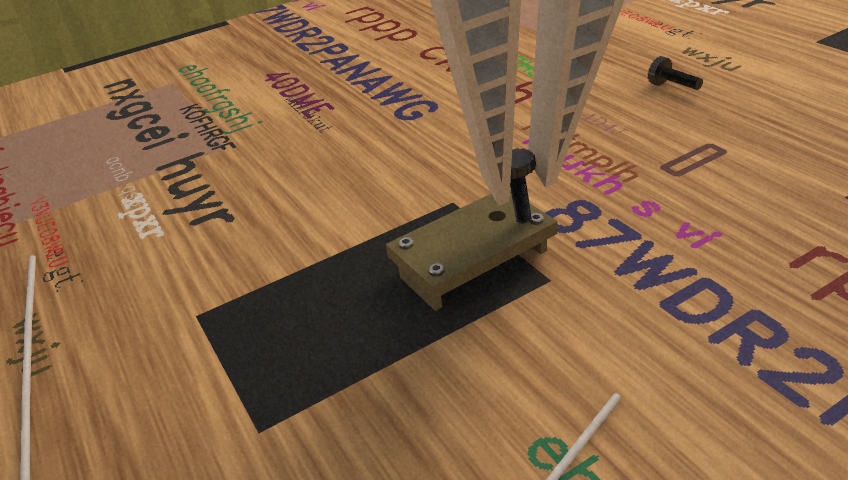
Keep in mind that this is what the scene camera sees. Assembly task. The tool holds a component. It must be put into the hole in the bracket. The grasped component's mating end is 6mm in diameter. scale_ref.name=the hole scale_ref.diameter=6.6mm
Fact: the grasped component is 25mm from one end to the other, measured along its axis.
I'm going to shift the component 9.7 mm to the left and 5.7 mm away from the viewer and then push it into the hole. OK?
Not yet. Tilt the component's rear end 7 degrees to the right and 3 degrees toward the viewer, pivoting on its lower end. Then make that move, and slide it straight in.
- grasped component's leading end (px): [523, 219]
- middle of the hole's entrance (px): [497, 216]
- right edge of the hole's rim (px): [505, 215]
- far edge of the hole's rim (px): [497, 210]
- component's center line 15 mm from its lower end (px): [518, 184]
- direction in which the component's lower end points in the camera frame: [0.21, 0.81, 0.54]
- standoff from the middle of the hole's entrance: 2.2 mm
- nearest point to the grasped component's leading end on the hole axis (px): [496, 211]
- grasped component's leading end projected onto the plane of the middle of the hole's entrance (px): [523, 224]
